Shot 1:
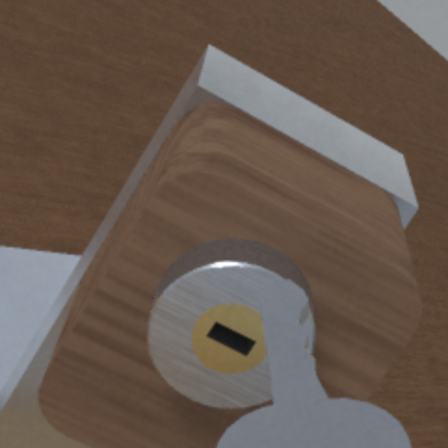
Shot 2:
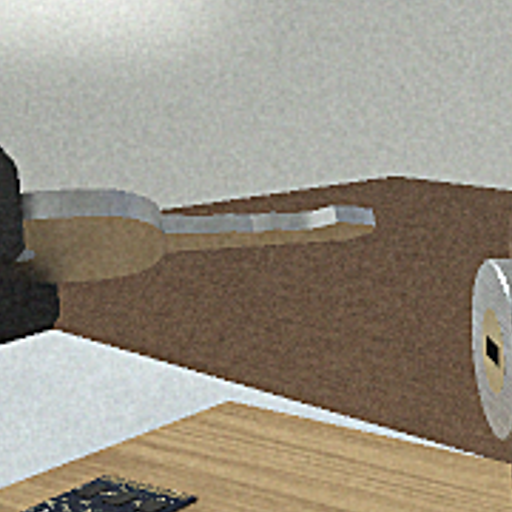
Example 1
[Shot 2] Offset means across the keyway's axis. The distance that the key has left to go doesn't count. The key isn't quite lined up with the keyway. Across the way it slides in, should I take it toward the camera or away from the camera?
away
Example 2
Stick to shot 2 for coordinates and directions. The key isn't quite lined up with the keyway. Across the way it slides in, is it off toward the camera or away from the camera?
toward
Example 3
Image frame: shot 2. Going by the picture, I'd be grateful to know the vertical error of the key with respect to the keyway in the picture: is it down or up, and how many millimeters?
Up, 19 mm
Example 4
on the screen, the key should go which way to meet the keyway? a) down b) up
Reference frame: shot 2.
a
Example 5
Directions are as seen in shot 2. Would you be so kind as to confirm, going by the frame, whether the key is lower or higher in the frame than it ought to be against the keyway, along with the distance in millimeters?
Higher, 19 mm
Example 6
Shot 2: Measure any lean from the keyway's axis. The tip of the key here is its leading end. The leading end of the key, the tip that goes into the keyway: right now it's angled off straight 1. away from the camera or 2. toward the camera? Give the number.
1
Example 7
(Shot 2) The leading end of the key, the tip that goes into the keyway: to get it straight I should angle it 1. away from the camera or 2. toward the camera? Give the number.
2
